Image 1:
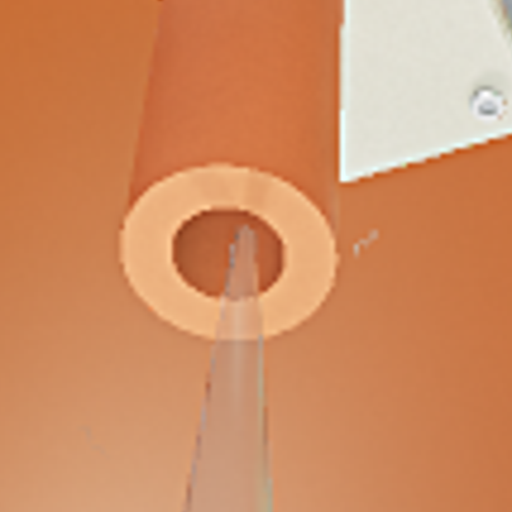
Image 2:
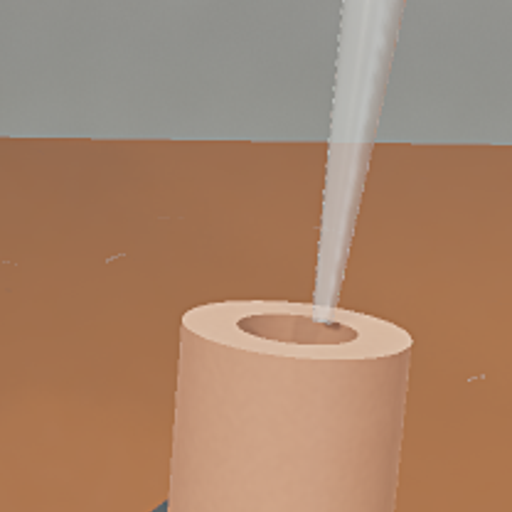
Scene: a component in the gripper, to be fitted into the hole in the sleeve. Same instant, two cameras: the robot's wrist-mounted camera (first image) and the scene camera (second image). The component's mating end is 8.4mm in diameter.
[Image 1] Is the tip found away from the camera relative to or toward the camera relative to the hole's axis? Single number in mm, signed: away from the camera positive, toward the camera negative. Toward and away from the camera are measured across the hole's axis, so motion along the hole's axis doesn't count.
-2

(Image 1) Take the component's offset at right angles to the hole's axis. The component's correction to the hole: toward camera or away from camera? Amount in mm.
Away from camera, 2 mm.

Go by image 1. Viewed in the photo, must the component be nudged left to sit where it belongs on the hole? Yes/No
Yes

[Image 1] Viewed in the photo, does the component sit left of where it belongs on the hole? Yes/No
No

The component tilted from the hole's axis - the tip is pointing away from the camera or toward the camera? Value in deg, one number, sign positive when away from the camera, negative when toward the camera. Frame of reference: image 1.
11.0

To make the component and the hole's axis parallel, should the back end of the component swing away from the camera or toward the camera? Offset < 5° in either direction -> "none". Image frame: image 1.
Away
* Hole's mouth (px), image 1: (228, 254)
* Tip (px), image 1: (245, 235)
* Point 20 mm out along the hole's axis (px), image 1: (209, 445)
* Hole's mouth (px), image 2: (297, 329)
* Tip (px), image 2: (322, 321)
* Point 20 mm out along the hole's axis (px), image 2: (320, 74)
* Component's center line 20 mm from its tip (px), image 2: (362, 68)
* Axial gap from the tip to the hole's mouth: 0 mm
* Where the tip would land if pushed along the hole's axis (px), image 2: (321, 325)
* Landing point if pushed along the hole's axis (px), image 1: (245, 232)

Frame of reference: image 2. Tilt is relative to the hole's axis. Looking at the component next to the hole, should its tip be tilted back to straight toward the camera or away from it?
Its tip should be tilted back away from the camera.

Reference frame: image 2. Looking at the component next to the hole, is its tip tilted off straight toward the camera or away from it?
Its tip is tilted off toward the camera.
